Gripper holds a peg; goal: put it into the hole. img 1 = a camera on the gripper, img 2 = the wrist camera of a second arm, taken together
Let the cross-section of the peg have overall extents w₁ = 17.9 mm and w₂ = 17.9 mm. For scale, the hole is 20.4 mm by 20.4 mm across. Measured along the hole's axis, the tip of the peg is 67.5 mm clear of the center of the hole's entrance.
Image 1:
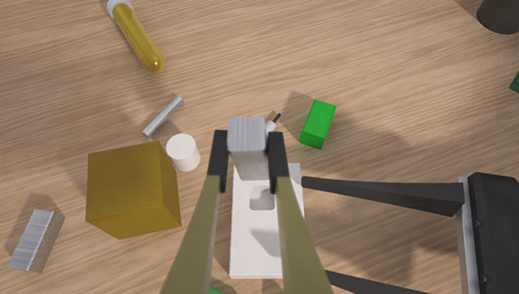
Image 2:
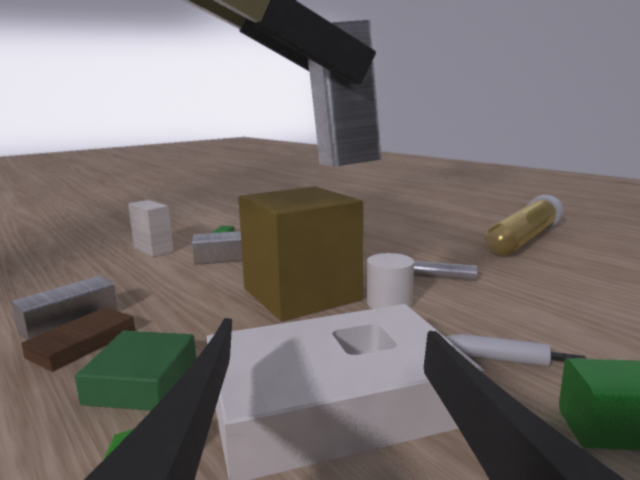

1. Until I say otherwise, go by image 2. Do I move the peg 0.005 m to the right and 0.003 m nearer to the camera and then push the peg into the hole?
No. Tilt the peg's back end 6° to the right and 2° nearer to the camera, pivoting on its leading end. Then make that move, and guide it straight in.
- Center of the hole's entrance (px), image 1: [262, 197]
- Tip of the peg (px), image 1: [255, 166]
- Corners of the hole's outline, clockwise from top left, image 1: [249, 185], [274, 185], [275, 210], [249, 210]
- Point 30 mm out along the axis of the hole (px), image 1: [262, 183]
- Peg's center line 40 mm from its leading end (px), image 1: [247, 137]
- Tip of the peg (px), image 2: [349, 161]
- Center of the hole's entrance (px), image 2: [363, 338]
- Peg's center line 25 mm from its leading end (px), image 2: [342, 88]
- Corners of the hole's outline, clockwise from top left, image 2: [329, 331], [377, 323], [400, 347], [348, 356]
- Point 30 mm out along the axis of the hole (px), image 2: [364, 265]
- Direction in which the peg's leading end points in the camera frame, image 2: [0.12, 0.97, 0.23]
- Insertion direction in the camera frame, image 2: [0.02, 0.96, 0.27]
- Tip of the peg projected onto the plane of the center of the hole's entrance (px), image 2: [349, 335]
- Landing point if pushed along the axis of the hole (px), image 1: [256, 202]
